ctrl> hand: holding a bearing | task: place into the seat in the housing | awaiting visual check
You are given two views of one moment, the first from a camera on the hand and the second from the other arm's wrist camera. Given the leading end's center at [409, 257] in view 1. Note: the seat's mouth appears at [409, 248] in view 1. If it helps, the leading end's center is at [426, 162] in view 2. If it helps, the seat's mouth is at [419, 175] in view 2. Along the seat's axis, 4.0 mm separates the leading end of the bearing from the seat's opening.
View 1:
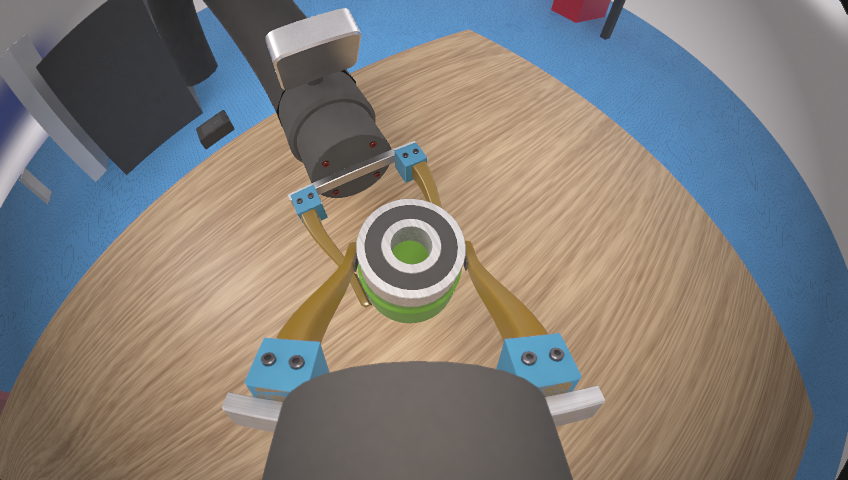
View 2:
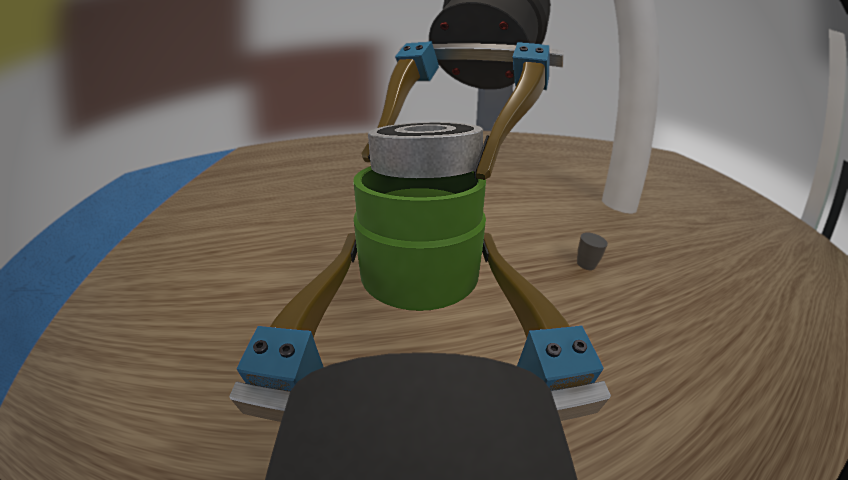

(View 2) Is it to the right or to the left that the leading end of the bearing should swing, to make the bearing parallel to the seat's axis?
Left
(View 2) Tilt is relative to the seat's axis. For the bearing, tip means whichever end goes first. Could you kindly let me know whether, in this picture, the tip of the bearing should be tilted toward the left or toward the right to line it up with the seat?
The tip should be tilted toward the left.
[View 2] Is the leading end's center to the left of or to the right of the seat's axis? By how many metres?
Right, 0.0027 m
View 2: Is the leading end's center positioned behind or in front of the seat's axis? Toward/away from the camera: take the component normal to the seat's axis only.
Behind
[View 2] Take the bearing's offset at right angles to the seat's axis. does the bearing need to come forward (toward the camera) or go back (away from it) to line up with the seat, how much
forward, 5.7 mm
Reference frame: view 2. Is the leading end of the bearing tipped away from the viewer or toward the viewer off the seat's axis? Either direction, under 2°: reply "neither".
neither
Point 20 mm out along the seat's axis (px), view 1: [409, 229]
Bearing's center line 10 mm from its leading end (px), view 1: [411, 248]
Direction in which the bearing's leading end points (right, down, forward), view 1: [-0.07, 0.44, 0.90]
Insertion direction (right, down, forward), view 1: [-0.02, 0.44, 0.90]
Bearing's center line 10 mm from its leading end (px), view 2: [425, 138]
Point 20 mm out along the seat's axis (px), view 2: [419, 126]
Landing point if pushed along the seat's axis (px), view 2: [426, 171]
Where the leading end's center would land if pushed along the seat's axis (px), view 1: [409, 260]
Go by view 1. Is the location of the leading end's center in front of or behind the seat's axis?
In front
